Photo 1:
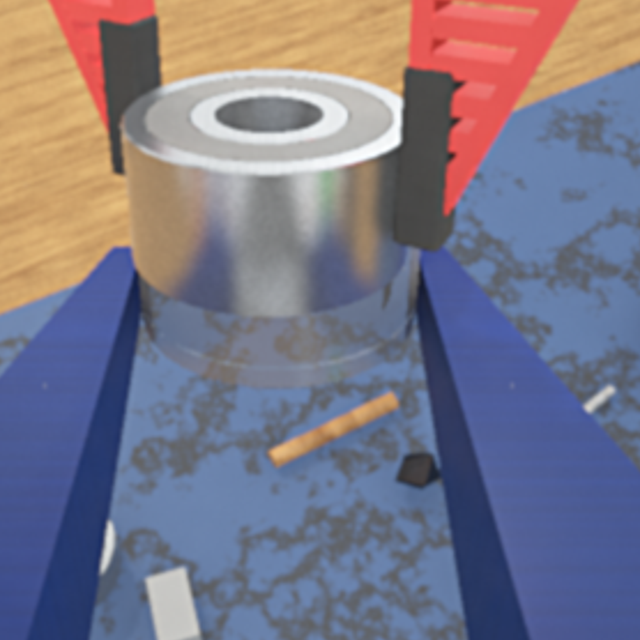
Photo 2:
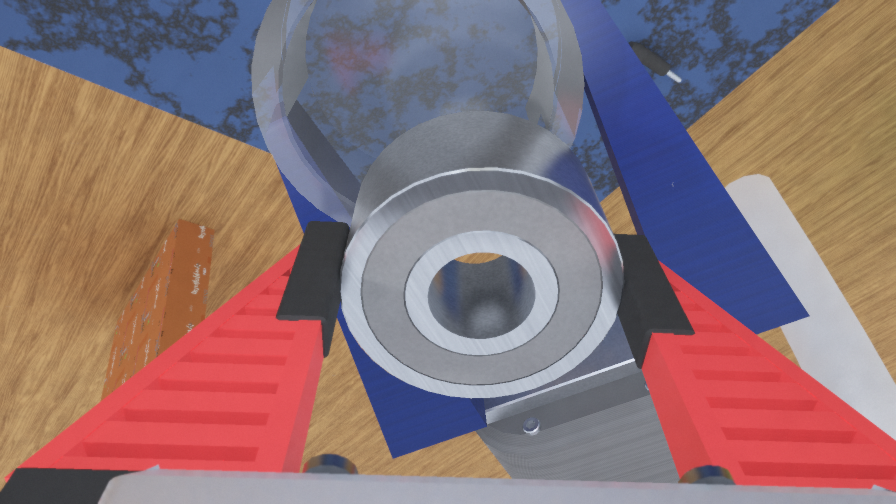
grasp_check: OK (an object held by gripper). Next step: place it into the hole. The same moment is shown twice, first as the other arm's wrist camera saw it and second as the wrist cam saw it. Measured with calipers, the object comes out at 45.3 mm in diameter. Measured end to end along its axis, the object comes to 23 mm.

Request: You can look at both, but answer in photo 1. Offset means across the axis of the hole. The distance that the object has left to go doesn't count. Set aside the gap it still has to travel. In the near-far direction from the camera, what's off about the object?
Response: It's too near the camera.

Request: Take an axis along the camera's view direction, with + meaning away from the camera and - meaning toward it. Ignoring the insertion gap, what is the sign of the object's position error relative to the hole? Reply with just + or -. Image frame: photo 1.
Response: -

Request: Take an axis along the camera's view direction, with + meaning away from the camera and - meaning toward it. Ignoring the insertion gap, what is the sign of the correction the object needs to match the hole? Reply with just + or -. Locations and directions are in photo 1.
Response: +

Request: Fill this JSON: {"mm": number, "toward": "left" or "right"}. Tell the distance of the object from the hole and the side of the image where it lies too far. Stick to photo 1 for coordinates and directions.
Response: {"mm": 2, "toward": "left"}

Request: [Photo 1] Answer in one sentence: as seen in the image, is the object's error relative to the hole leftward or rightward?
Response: Its error is leftward.

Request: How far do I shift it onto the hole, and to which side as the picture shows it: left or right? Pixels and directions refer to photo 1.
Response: 2 mm to the right
